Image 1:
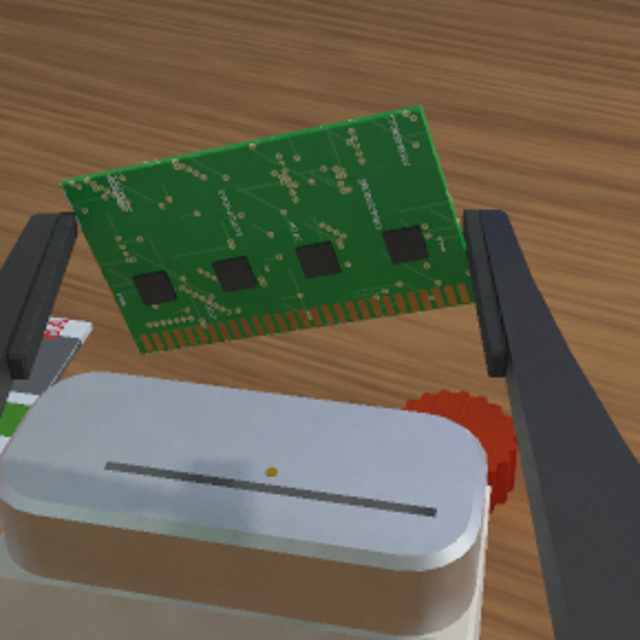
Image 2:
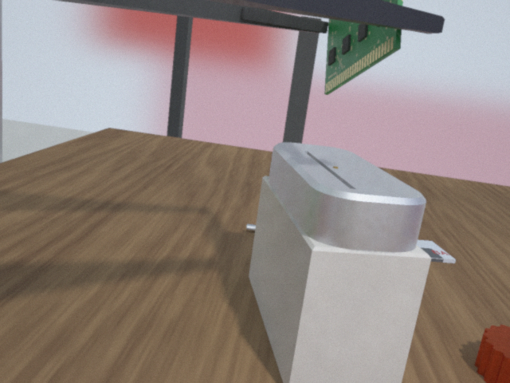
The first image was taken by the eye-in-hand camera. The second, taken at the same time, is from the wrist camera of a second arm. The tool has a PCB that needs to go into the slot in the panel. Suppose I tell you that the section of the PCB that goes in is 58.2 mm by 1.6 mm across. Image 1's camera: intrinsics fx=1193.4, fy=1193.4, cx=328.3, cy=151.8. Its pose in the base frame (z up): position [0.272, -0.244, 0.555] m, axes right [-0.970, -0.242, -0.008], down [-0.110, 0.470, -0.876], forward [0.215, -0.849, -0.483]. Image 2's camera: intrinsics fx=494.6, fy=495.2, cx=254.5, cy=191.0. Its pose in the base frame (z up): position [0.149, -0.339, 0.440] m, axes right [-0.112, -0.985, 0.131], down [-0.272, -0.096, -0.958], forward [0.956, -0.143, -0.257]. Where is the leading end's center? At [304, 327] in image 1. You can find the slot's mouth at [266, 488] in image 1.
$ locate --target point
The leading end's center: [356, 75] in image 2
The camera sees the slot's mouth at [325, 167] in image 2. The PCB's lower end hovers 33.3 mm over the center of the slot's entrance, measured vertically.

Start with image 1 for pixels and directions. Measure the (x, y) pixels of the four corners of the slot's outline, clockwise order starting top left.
[110, 461], [434, 508], [432, 517], [106, 469]

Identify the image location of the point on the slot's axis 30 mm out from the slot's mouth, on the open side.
[260, 349]

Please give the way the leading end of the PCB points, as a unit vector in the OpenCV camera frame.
[0.31, 0.85, 0.42]

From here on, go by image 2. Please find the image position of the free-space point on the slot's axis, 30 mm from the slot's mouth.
[339, 83]

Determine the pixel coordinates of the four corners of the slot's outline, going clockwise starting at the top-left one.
[303, 151], [307, 151], [355, 188], [349, 188]

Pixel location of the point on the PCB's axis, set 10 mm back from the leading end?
[357, 46]

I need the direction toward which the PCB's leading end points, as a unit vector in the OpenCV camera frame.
[-0.06, 1.00, -0.04]

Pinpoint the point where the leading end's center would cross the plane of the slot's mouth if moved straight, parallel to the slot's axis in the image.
[338, 172]

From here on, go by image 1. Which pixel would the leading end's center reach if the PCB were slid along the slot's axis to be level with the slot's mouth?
[307, 482]

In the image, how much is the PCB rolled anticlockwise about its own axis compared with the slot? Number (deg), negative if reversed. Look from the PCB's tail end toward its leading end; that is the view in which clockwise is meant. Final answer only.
1

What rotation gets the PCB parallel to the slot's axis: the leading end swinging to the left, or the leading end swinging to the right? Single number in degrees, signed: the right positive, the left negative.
-17

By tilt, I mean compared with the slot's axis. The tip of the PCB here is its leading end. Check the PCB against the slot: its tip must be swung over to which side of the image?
Left

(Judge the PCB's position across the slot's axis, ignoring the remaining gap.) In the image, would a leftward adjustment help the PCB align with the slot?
Yes

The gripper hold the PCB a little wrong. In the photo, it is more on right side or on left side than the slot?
Right side

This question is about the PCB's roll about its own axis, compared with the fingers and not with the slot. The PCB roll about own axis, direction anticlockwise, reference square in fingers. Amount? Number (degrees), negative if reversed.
-11

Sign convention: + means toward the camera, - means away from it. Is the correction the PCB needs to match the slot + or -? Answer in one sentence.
The correction is +.

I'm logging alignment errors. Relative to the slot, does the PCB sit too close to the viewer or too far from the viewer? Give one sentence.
It sits too far from the viewer.

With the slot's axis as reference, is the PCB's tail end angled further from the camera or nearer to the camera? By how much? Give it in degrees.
4 deg further

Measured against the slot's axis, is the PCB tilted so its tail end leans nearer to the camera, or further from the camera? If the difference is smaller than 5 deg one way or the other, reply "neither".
neither
